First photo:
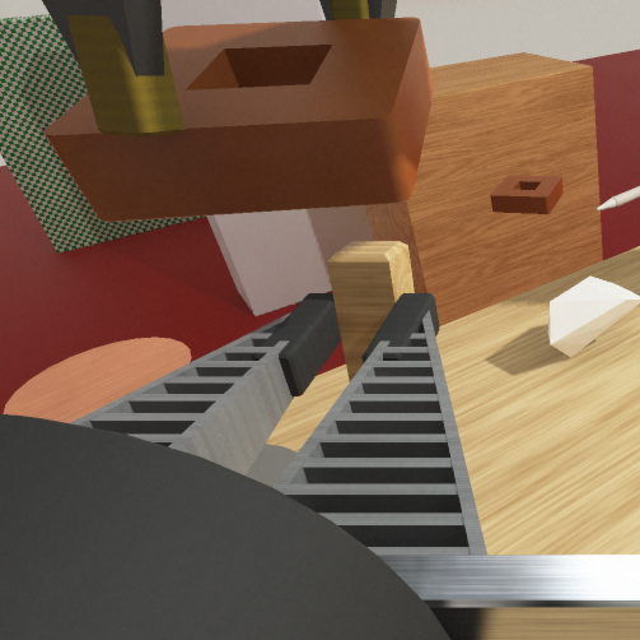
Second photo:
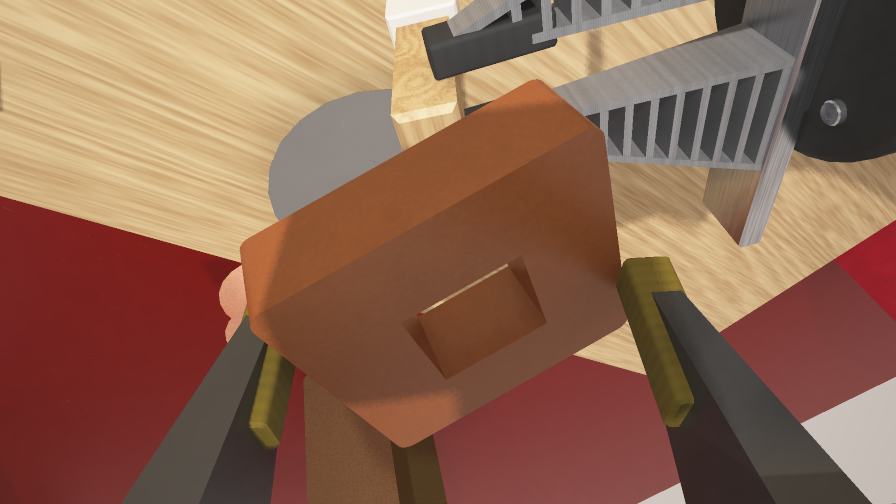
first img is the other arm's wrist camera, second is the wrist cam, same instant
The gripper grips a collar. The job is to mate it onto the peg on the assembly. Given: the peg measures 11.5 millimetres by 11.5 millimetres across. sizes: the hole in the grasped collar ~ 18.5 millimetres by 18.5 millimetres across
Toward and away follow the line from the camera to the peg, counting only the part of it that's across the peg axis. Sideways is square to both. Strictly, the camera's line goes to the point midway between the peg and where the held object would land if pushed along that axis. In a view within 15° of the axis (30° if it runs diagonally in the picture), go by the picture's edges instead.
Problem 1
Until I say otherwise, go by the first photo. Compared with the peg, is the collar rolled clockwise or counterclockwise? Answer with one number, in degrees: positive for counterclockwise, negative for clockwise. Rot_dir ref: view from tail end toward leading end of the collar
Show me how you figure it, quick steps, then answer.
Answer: Across its leading end, its midline runs from [156, 152] to [425, 136]
Matched to the peg, that would run from [164, 144] to [422, 144]
So it's rolled about 8° counterclockwise
=> 8
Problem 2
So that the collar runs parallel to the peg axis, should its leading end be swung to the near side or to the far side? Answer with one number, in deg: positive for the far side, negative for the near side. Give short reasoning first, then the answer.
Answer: If it were straight, the collar would be seen about 84° from end-on
It's seen about 67° from end-on
Its tail end leans 84 - 67 = 17° to the near side, so its leading end points to the far side
=> -17
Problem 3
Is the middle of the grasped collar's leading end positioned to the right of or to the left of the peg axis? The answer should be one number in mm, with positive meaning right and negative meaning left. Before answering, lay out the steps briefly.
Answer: Leading end at [293, 144], peg at [368, 247]
Gap along the axis ≈ 19.0 mm
Pushed straight on, it lands at [313, 246]
Its miss has a component of 53.7 px left
Scale that way ≈ 5.62 px/mm
Offset = 53.7 / 5.62 = 9.6 mm
=> -9.6
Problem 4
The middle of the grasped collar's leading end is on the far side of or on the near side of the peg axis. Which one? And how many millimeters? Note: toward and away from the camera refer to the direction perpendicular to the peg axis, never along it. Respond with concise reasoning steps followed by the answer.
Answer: The first photo: leading end at [293, 144], peg at [368, 247]
The second photo: leading end at [446, 261], peg at [431, 140]
Let g be the gap along the axis, d the offset away from the first photo's camera, and s the offset to the right in the first photo
s ≈ -9.6 mm
In the first photo it looks 19.5 mm out along the axis: 0.97 g + 0.25 d + 0.01 s = 19.5
In the second photo it looks 1.7 mm across the axis (right is positive): -0.81 d - 0.59 s = 1.7
Solving: g = 18.9 mm, d = 4.9 mm
=> 4.9 mm to the far side
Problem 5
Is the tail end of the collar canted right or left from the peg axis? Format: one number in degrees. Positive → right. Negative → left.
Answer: -8
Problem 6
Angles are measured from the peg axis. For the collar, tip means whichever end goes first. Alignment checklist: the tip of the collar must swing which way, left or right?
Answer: left
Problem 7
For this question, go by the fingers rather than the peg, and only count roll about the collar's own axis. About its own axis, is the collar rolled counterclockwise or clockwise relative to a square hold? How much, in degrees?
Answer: 18° counterclockwise
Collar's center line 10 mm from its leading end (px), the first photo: [273, 89]
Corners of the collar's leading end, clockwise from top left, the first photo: [202, 98], [435, 87], [411, 203], [94, 224]
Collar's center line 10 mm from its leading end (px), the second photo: [470, 304]
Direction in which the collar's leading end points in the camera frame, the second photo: [-0.37, -0.64, 0.68]
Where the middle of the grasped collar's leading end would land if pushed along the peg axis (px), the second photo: [442, 186]
